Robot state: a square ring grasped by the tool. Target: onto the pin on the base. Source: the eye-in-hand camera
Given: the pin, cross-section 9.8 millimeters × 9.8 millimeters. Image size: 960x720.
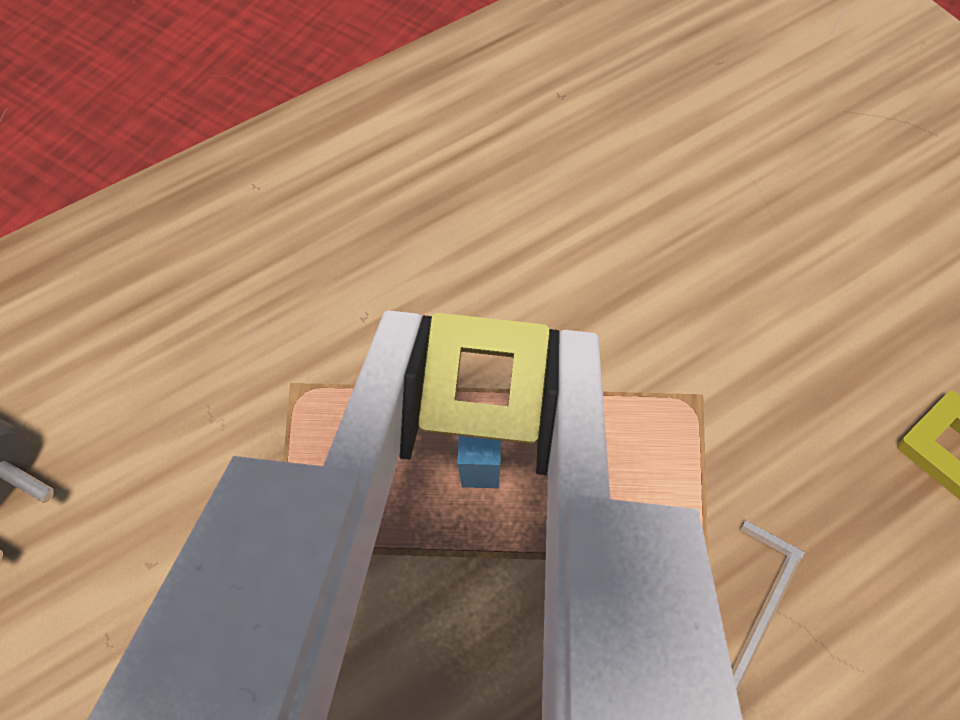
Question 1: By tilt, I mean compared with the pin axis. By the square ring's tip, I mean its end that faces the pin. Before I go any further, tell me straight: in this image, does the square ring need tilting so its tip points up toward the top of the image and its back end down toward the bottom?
No

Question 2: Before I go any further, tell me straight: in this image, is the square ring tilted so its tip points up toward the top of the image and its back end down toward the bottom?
Yes

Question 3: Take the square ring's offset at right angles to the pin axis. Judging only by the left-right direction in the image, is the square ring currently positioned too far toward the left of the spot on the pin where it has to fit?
No

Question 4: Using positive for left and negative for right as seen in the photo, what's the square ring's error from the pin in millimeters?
-1.4 mm

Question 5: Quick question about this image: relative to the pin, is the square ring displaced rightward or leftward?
It's displaced rightward.

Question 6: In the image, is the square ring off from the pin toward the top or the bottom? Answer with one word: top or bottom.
top

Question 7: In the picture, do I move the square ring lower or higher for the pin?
Move it lower in the picture.

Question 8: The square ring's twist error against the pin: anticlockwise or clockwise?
The twist error is clockwise.

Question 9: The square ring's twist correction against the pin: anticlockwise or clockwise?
The twist correction is anticlockwise.

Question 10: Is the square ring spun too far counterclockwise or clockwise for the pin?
Clockwise
